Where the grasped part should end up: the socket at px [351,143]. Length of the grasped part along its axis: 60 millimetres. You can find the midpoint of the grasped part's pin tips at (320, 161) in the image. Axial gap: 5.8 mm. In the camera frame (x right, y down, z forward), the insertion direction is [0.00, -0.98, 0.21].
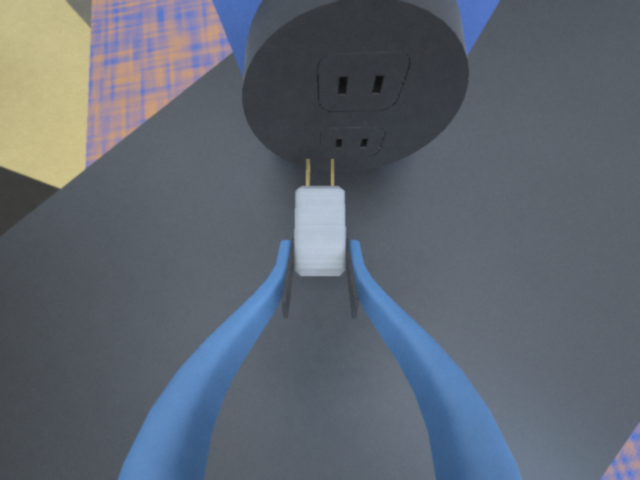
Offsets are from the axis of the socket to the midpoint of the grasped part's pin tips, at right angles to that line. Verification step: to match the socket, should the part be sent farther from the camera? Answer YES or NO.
NO
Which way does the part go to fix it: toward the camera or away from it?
Toward the camera, 6.2 mm.
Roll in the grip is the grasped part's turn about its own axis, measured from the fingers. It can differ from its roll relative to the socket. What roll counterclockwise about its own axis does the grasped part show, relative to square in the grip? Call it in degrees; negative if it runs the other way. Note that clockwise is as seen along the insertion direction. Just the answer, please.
0
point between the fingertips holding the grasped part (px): (320, 245)
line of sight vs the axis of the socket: 56 degrees
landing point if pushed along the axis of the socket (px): (320, 152)
